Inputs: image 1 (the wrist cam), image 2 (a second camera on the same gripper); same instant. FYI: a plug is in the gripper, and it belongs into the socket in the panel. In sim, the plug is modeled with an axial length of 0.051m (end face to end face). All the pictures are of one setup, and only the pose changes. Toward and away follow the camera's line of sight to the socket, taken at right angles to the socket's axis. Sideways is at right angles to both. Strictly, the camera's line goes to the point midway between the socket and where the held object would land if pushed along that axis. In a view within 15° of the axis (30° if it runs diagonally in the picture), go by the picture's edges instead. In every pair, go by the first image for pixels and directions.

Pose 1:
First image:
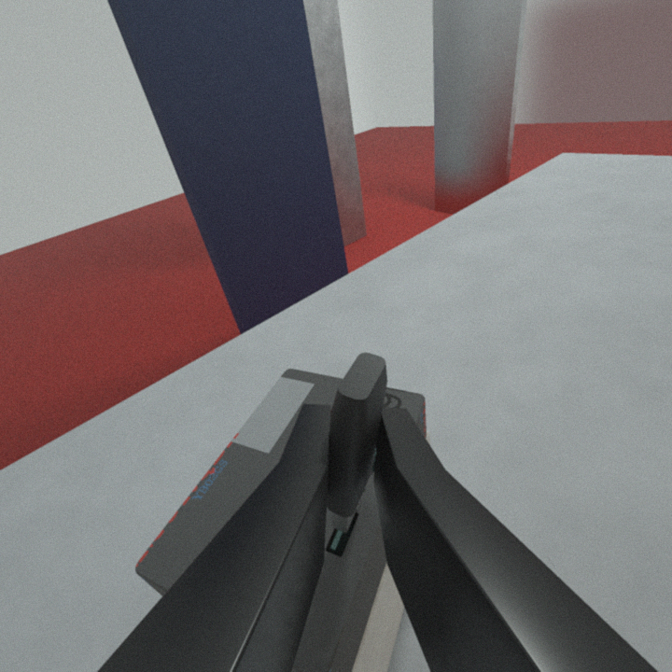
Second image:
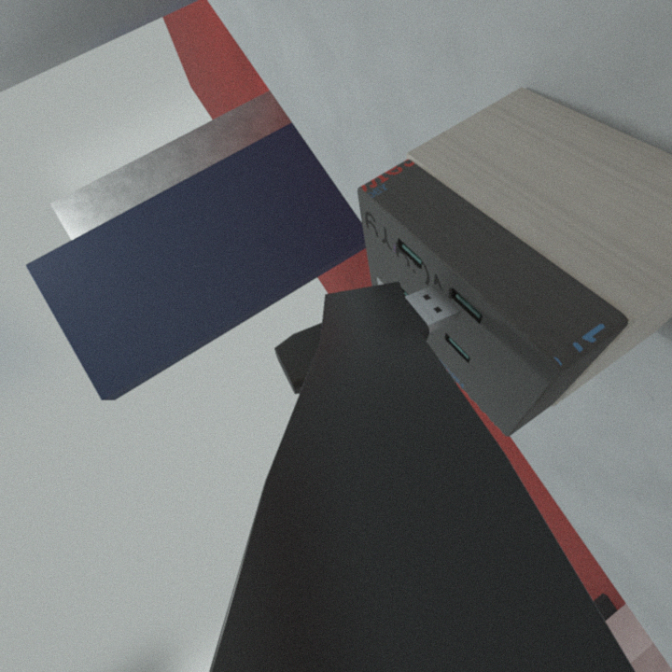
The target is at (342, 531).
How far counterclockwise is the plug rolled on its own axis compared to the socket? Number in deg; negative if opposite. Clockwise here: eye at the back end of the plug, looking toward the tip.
0
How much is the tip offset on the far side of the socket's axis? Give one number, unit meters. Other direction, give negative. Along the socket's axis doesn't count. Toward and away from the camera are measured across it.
0.0034
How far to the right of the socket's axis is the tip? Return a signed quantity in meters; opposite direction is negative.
0.0029

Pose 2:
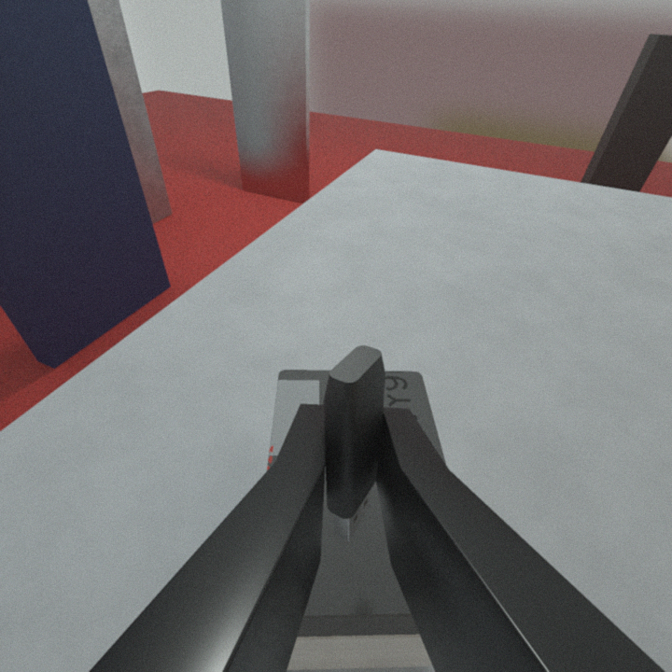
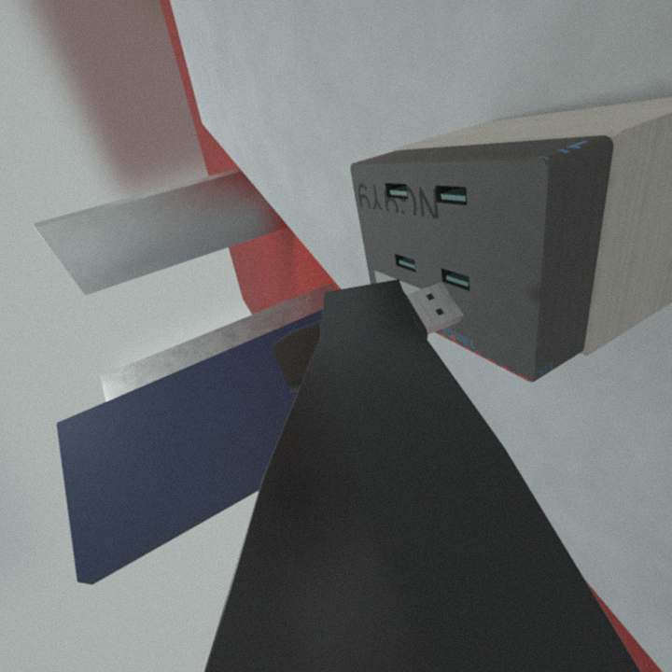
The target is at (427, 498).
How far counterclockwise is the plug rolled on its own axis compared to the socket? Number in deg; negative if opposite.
-34
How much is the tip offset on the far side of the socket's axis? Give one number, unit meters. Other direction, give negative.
-0.0213
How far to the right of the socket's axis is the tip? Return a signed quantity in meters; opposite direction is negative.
-0.0181

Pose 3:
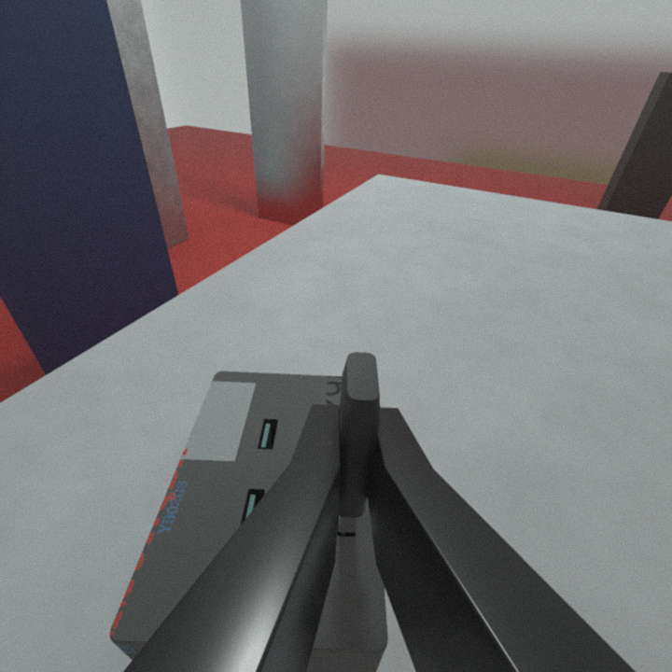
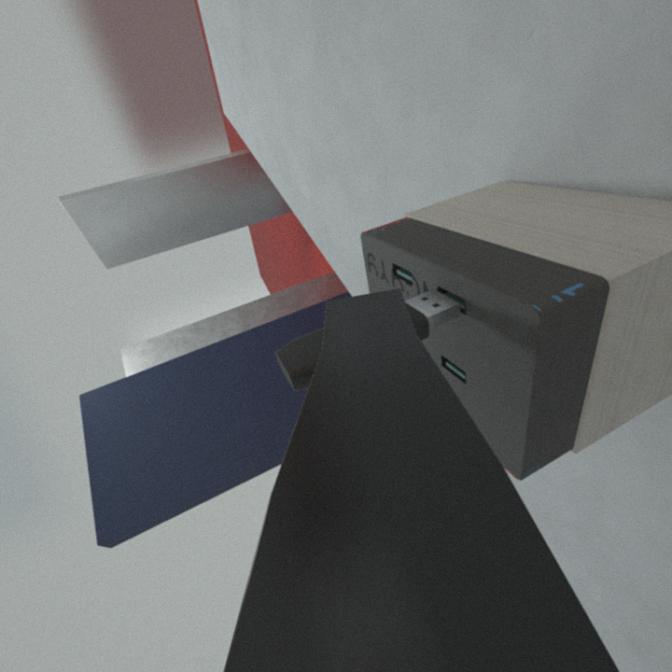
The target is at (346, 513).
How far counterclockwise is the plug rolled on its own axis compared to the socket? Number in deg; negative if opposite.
0
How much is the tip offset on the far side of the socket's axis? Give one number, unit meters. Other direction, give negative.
0.0000
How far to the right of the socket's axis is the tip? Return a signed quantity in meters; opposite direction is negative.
0.0000

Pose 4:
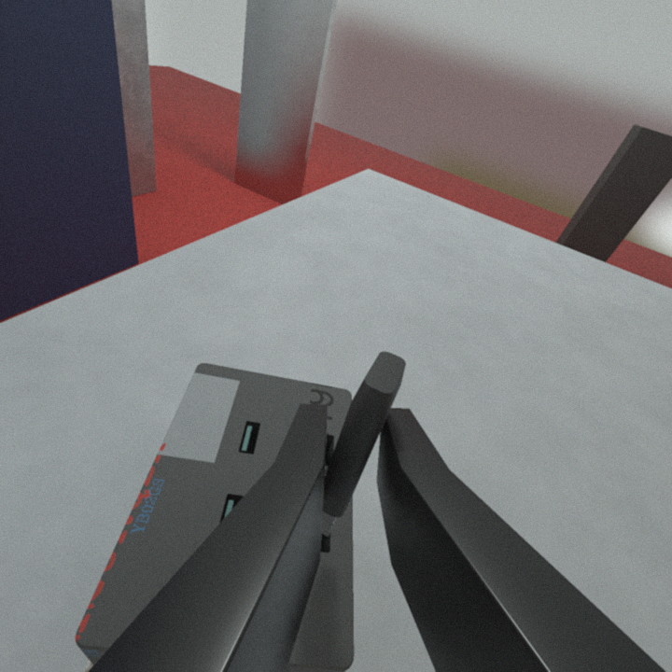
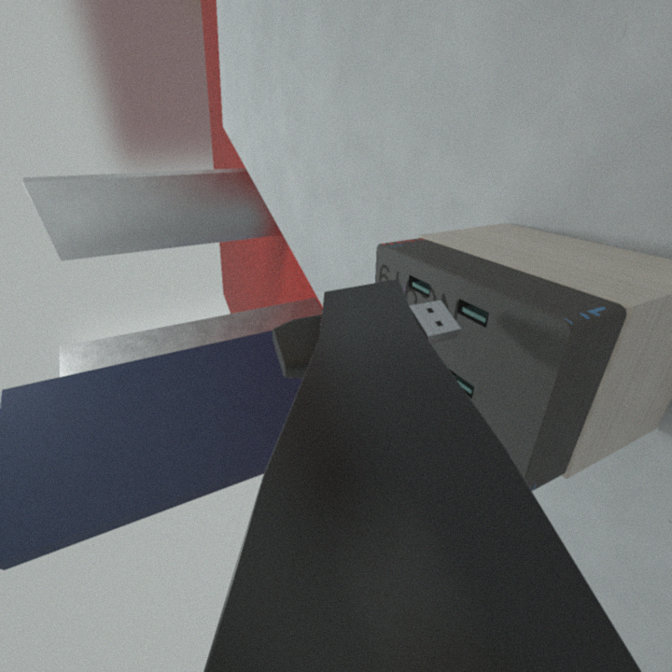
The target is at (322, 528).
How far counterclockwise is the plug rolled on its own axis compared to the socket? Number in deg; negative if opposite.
-23
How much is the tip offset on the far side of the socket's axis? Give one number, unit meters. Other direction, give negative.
0.0000
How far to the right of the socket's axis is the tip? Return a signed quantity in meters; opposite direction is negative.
-0.0001

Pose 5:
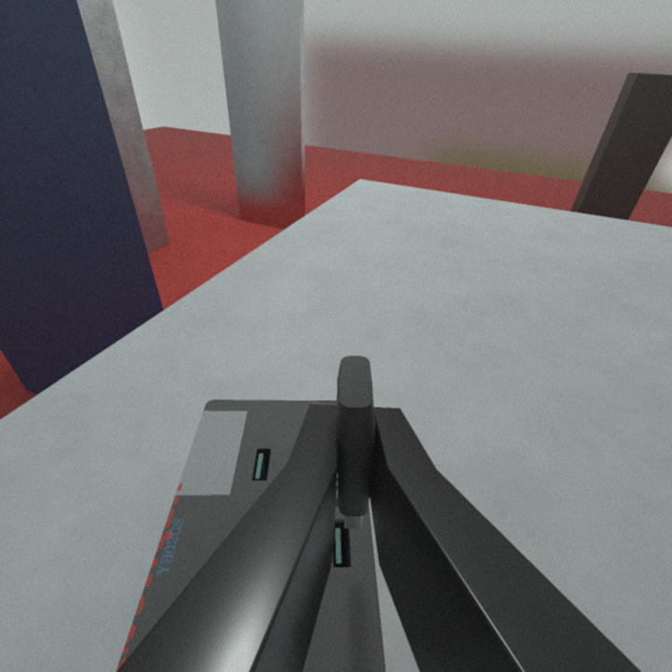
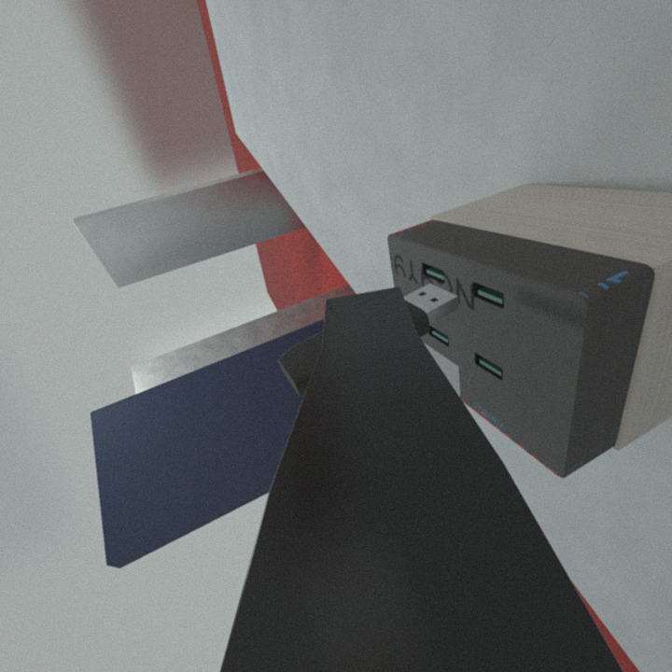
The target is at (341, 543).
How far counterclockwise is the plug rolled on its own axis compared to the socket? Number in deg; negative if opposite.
-3
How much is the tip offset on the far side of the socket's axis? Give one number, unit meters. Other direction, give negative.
0.0051
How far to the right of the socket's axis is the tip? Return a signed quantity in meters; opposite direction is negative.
0.0019
